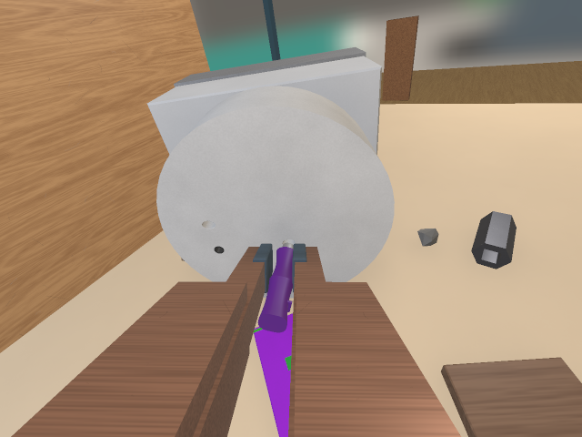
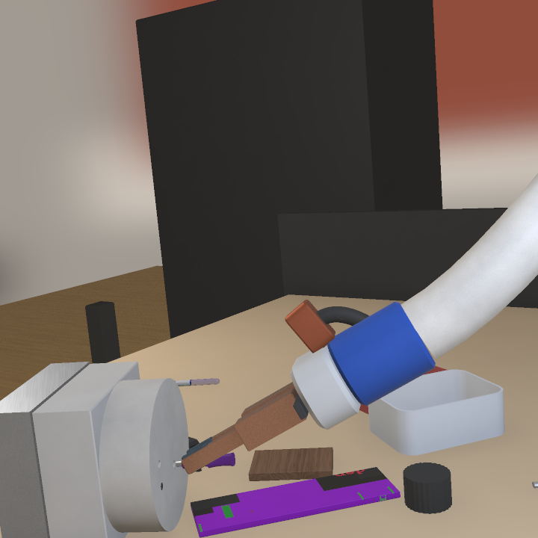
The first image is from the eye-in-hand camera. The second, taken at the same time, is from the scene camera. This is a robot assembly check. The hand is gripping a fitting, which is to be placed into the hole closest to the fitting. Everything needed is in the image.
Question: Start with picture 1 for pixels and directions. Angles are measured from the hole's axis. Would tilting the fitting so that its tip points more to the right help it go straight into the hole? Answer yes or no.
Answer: no
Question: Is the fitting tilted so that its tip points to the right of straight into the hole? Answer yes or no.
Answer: yes
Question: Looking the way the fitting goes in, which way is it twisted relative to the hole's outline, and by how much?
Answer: Clockwise, 18.2°
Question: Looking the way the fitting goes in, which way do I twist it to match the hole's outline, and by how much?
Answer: Counterclockwise, 18.2°
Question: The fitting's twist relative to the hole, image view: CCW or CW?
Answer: CW
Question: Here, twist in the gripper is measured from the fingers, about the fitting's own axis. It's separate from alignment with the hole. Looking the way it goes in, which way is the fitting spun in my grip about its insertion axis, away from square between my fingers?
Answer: Clockwise
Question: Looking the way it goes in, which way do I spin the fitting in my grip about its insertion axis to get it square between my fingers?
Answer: Counterclockwise
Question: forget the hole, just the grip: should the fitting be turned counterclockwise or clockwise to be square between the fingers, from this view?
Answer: counterclockwise
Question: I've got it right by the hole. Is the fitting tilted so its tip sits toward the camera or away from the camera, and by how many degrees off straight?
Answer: Tip away from the camera, 4.3°
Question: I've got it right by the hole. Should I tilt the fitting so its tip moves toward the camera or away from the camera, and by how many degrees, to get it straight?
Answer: Tip toward the camera, 4.3°
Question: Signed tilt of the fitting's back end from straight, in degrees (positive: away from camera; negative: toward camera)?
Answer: -4.3°
